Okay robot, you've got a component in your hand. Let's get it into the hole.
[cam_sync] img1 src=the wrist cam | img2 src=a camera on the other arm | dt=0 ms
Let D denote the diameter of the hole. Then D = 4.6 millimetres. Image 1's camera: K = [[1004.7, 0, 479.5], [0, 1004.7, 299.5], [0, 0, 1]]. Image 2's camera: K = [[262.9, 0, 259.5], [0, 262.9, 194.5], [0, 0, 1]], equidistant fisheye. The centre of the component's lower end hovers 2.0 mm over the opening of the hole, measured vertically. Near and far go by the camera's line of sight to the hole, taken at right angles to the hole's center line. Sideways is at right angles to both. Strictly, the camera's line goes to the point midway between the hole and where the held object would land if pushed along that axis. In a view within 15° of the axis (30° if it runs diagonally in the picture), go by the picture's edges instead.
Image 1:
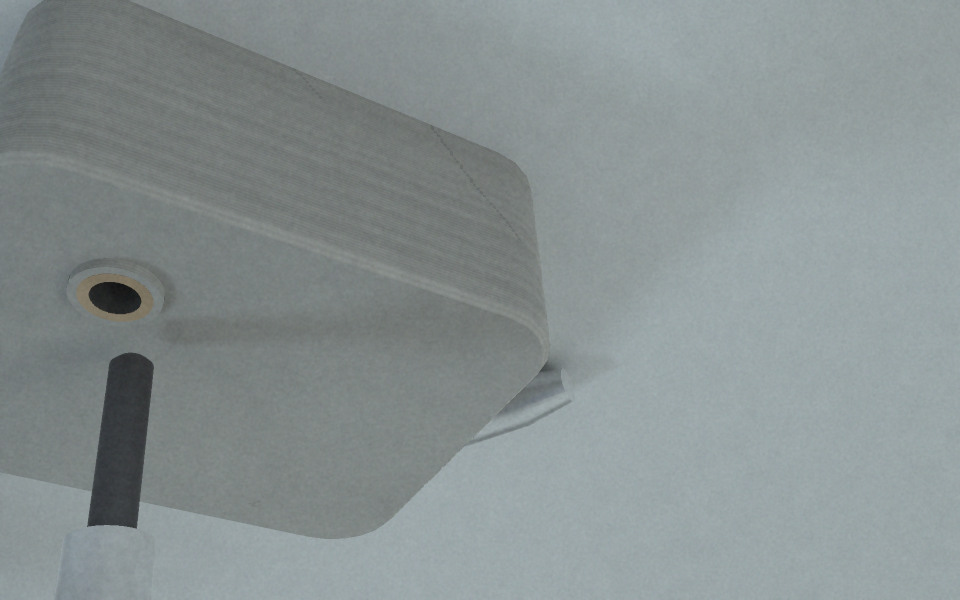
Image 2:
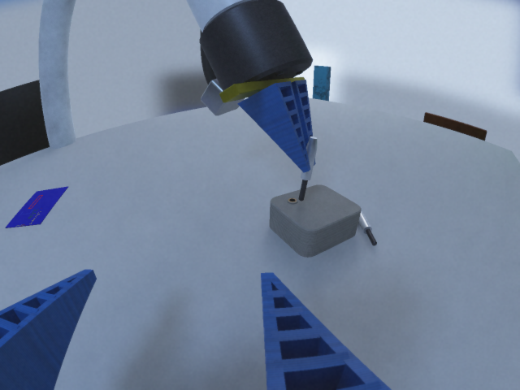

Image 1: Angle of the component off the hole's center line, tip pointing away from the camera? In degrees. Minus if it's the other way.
-4
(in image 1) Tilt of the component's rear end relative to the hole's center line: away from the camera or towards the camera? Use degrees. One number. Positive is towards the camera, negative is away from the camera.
-4
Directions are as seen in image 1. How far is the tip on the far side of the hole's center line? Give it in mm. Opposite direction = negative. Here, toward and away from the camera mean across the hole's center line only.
+6.2
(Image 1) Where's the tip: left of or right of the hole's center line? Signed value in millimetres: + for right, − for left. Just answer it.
+2.7
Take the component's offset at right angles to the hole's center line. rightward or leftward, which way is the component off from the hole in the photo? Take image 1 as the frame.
rightward
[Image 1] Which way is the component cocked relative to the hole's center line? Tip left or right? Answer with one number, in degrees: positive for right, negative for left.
-4
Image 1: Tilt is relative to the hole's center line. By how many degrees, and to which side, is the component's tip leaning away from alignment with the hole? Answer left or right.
4 degrees, left
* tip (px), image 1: x=132, y=360
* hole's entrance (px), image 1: x=115, y=298
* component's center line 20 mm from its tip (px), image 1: x=107, y=565
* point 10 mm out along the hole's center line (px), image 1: x=93, y=388
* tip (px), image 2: x=300, y=200
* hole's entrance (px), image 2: x=292, y=200
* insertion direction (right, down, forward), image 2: [-0.01, 0.88, 0.47]
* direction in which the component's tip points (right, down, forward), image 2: [-0.11, 0.87, 0.48]
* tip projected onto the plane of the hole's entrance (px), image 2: x=300, y=202
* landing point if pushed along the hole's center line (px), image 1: x=136, y=343
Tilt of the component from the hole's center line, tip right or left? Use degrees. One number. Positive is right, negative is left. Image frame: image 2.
-6
